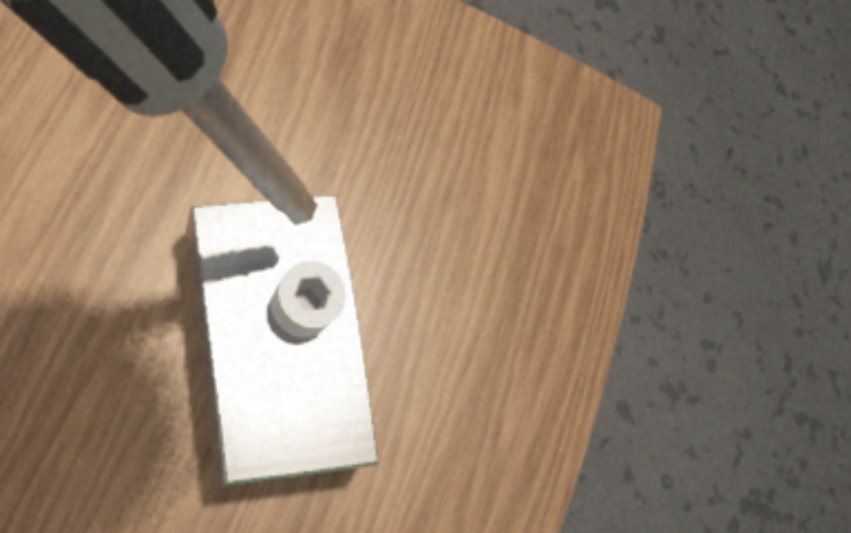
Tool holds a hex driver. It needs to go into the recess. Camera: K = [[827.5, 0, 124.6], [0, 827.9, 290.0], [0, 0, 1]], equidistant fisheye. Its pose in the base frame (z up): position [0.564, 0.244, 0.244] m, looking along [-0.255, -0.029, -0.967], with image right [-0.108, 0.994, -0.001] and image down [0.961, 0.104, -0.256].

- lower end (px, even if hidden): (301, 210)
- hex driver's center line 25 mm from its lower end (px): (268, 171)
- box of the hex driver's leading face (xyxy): [287, 196, 316, 224]
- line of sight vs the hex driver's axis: 28°
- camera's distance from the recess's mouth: 22.1 cm
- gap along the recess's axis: 11.2 mm
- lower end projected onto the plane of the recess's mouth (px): (293, 224)
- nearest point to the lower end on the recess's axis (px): (322, 282)

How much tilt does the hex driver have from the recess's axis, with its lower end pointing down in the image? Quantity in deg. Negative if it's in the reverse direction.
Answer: 3

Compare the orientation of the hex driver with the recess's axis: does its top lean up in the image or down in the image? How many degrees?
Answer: 3° up

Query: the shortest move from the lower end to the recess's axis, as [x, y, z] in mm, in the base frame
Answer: [18.6, 6.3, 0.0]

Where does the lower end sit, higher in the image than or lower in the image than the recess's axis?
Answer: higher

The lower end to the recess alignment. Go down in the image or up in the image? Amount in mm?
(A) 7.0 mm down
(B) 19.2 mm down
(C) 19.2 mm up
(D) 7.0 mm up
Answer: B

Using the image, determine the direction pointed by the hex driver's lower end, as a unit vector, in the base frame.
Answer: [0.00, 0.49, -0.87]

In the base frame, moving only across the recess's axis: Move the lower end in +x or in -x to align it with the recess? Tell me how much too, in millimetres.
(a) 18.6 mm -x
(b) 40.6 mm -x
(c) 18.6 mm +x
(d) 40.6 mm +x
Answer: c

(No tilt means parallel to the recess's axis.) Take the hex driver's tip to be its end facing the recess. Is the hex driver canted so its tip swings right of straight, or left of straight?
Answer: Right

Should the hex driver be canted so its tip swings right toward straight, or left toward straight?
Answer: Left

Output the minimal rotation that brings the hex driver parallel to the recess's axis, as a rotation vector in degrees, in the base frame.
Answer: [-29, 0, 0]
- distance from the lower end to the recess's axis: 19.6 mm
